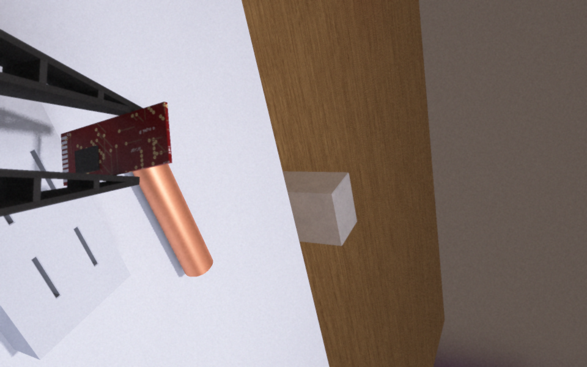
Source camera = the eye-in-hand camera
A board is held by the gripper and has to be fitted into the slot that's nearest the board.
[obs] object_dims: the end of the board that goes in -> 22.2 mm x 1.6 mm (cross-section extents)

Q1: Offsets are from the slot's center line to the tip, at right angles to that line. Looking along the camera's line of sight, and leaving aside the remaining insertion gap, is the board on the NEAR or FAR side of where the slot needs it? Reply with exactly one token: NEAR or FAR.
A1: NEAR

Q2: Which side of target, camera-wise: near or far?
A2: Near.

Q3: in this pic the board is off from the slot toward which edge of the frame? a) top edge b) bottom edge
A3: a

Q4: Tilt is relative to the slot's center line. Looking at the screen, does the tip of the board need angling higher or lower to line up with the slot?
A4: Higher

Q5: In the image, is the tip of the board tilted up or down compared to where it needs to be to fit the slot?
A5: down

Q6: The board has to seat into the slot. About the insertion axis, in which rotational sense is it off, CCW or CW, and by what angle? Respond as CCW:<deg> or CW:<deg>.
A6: CW:32

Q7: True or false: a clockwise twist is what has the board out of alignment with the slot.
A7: True
